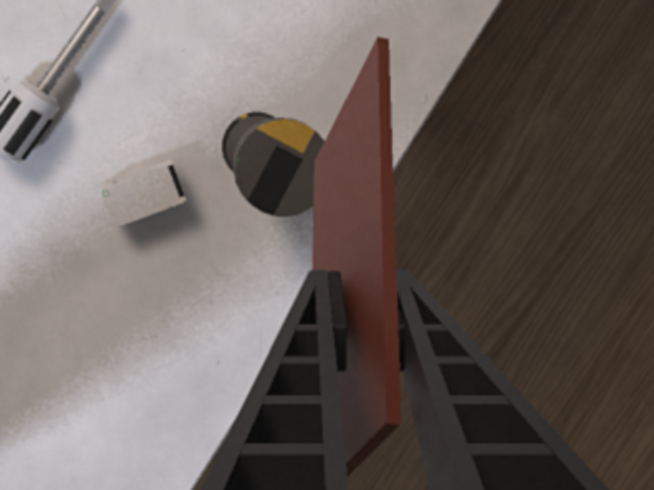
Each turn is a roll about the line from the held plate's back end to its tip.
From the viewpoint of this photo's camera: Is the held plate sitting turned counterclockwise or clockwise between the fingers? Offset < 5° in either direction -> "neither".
Clockwise
